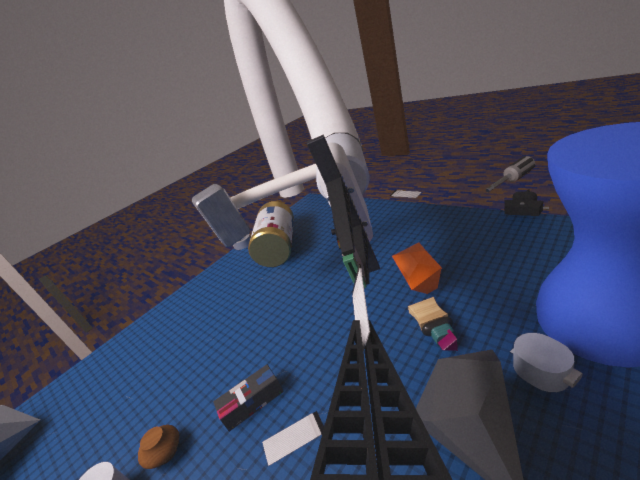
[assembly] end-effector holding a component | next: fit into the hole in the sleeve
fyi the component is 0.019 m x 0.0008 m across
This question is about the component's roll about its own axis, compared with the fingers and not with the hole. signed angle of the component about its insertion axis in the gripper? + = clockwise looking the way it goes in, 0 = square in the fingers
+9°

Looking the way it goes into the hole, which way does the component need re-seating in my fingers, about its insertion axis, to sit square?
Counterclockwise

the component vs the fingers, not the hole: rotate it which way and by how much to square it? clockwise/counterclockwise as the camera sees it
counterclockwise, 9°

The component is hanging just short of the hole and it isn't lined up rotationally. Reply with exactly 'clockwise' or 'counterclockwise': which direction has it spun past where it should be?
clockwise

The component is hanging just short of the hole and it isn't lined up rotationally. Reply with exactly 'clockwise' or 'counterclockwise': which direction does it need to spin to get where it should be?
counterclockwise

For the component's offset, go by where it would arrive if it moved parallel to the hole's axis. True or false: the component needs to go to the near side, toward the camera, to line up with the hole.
False
